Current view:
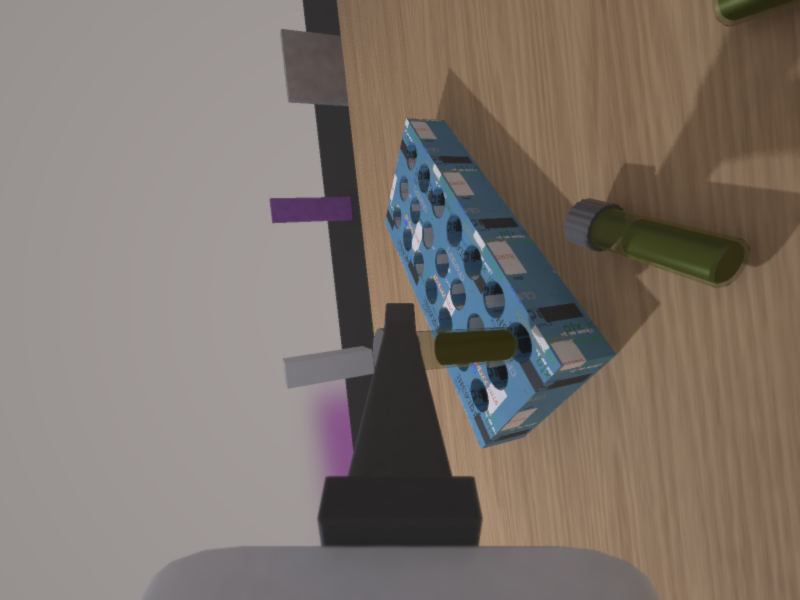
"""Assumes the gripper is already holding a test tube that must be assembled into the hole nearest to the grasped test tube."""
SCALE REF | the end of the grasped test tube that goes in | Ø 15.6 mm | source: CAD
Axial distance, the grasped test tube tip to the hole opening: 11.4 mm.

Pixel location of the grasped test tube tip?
(507,344)
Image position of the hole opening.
(518,342)
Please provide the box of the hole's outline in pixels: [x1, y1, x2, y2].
[505, 321, 532, 363]
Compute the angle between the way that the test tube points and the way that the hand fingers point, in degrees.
70°
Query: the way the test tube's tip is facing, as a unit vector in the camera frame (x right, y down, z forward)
[0.93, -0.02, 0.37]
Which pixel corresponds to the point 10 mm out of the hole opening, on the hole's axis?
(500,345)
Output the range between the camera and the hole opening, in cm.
19.3 cm
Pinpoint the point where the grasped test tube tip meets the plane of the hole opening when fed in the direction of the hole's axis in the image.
(529,340)
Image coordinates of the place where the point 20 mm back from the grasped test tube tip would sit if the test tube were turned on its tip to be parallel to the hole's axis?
(467,351)
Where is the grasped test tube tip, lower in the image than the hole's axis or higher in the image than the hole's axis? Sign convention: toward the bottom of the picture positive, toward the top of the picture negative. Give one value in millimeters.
0.0
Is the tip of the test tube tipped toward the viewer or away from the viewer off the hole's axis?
away
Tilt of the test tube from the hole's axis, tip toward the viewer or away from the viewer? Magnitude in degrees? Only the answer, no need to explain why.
away, 3°
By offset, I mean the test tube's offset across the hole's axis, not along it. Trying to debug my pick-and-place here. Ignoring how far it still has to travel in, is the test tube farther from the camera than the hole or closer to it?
Closer
